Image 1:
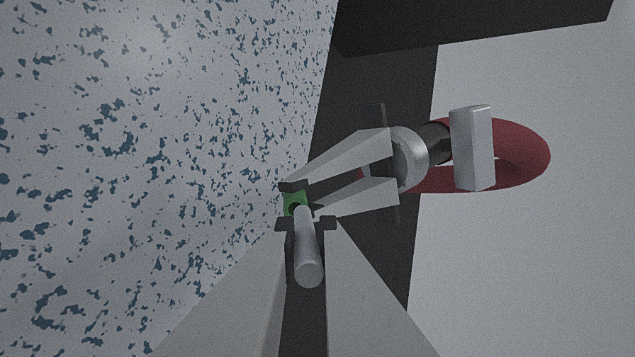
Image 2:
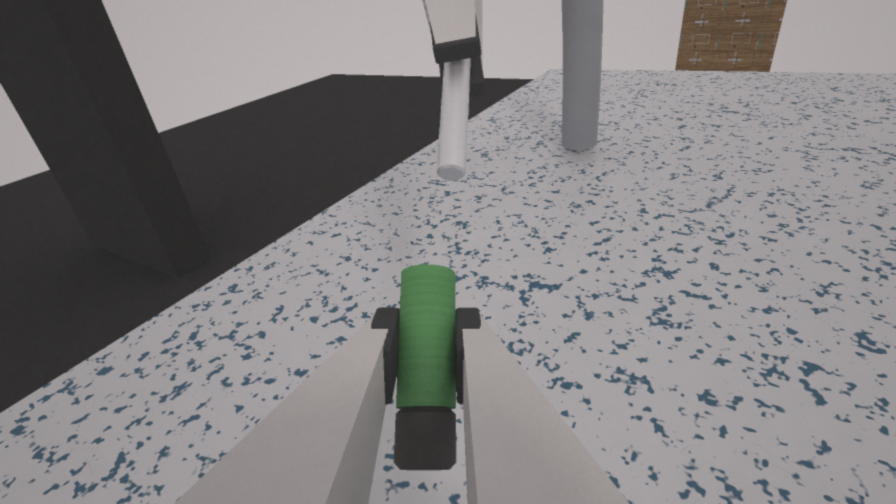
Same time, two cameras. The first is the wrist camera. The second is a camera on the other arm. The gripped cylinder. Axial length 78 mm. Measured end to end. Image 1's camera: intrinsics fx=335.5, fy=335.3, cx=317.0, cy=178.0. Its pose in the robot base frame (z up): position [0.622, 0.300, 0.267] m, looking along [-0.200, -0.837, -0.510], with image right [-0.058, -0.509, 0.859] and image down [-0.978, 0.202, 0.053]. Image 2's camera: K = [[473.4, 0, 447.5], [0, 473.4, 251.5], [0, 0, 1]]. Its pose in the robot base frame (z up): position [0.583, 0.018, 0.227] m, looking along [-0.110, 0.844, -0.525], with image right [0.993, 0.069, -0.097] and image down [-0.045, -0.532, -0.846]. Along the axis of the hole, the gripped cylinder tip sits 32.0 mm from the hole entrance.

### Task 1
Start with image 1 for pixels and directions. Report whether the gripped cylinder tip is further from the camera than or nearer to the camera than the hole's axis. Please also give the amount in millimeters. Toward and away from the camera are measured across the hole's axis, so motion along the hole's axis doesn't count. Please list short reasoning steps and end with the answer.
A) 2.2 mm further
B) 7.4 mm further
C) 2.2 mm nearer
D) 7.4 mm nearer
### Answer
Image 1: tip at (302, 212), hole at (295, 209)
Image 2: tip at (451, 174), hole at (428, 273)
Let g be the gap along the axis, d the offset away from image 1's camera, and s the offset to the right in image 1
s ≈ 3.5 mm
In image 1 it looks 2.1 mm out along the axis: 0.29 g + 0.96 d - 0.03 s = 2.1
In image 2 it looks 31.6 mm out along the axis: 0.94 g - 0.05 d + 0.34 s = 31.6
Solving: g = 32.0 mm, d = -7.4 mm
Answer: D
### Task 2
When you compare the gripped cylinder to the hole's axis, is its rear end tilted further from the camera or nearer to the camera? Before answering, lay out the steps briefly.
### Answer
If it were straight, the gripped cylinder would be seen about 17° from end-on
It's seen about 14° from end-on
Its rear end leans 17 - 14 = 3° nearer to the camera, so its tip points further from the camera
Answer: nearer
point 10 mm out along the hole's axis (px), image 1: (296, 214)
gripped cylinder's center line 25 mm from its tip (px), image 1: (303, 226)
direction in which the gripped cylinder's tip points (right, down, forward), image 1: [-0.07, -0.15, 0.99]
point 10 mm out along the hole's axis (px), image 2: (428, 243)
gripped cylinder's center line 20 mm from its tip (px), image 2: (453, 122)
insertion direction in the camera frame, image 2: [0.00, 0.92, -0.38]
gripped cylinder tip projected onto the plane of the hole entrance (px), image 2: (451, 269)
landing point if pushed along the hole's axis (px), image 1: (300, 197)
